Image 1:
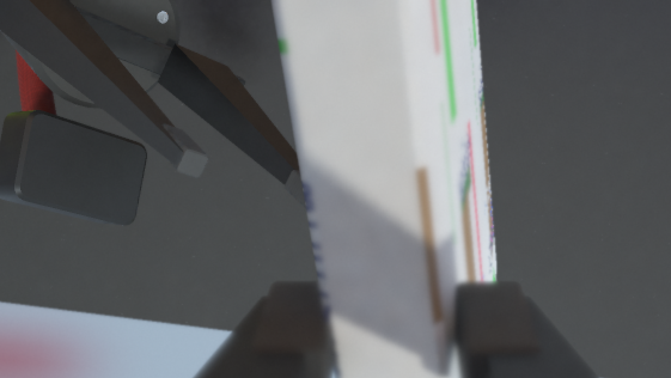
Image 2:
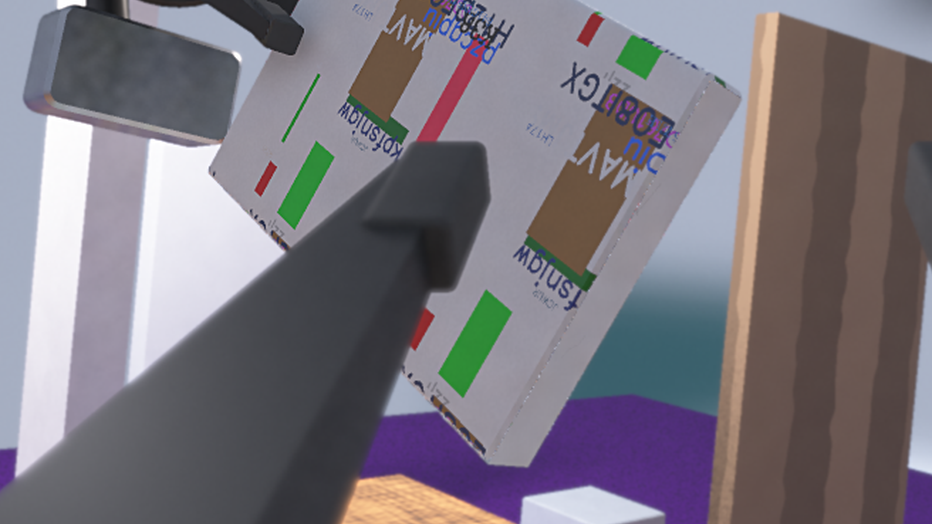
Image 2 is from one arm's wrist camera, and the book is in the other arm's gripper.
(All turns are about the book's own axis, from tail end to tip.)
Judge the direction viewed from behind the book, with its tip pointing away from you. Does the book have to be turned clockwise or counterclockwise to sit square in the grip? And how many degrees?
7° clockwise
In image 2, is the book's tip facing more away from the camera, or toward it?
toward
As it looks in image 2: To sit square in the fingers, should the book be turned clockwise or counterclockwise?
counterclockwise
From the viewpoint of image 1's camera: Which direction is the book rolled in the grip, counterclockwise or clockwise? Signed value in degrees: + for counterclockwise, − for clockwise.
7
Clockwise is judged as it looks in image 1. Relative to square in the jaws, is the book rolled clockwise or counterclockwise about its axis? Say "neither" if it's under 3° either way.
counterclockwise
